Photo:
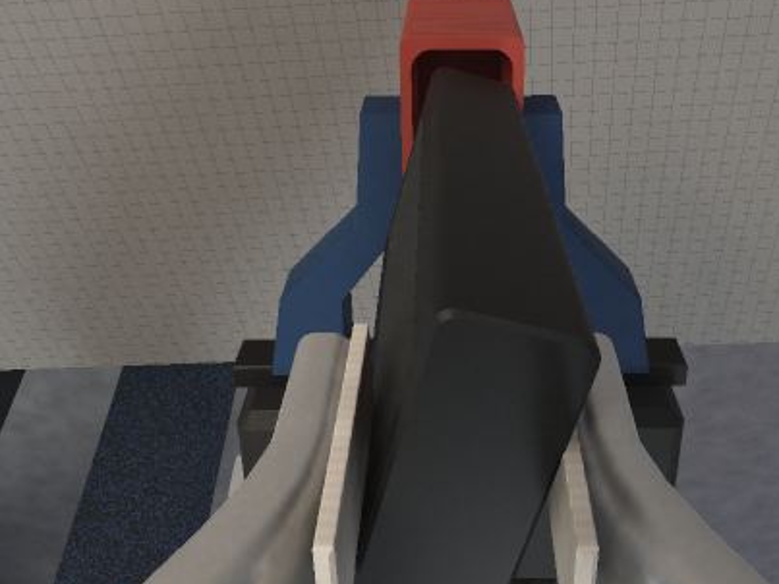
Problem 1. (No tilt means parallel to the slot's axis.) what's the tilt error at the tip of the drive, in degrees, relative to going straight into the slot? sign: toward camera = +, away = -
-2°
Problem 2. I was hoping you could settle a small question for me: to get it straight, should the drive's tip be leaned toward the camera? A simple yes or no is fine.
Yes
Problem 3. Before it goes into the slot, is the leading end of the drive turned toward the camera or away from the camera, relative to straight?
away
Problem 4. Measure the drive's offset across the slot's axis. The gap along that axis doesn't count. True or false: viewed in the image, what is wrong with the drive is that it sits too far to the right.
False
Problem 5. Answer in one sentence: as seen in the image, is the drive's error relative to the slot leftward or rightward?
Its error is leftward.
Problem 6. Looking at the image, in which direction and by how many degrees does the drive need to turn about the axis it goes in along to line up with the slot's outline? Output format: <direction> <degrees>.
counterclockwise 16
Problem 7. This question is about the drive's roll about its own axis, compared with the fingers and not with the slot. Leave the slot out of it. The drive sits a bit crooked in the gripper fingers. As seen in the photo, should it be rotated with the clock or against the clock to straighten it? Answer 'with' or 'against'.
against
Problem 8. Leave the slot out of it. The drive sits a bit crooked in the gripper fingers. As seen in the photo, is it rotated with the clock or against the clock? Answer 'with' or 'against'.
with
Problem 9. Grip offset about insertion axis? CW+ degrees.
+16°
